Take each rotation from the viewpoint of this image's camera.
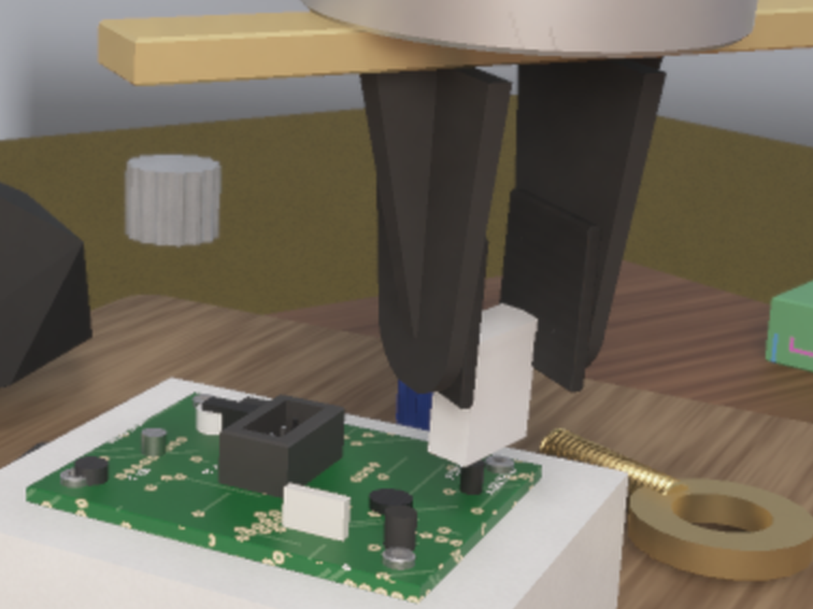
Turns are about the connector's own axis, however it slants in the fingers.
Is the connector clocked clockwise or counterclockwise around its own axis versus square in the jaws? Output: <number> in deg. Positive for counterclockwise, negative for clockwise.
+23
